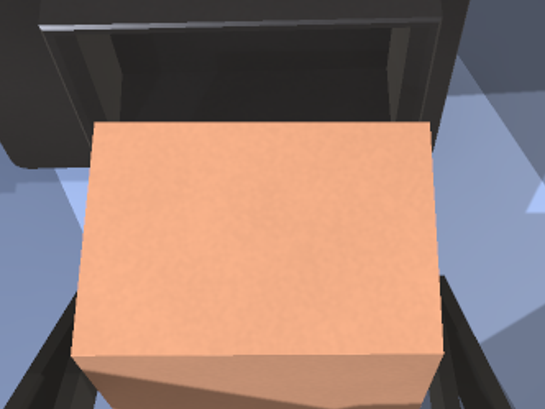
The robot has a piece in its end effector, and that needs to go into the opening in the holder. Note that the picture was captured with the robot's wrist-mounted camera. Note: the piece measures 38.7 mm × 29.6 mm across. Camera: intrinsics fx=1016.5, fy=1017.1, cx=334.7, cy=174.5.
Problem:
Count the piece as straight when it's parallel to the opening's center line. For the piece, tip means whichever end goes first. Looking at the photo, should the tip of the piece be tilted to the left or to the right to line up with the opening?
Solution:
To the left.
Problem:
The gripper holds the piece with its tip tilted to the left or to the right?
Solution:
The tip is tilted to the right.
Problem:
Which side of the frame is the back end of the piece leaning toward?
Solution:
Left
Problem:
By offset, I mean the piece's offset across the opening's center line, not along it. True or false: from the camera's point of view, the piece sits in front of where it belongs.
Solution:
False
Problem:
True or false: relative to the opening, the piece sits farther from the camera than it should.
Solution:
True
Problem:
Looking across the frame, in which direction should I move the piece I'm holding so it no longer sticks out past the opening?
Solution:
To the left.
